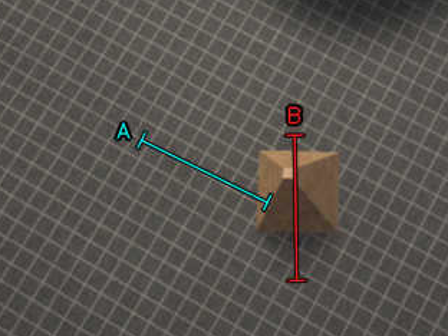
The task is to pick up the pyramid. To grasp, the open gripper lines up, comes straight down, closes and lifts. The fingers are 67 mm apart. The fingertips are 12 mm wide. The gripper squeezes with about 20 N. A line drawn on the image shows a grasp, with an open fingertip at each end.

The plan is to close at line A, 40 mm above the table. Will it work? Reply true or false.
false
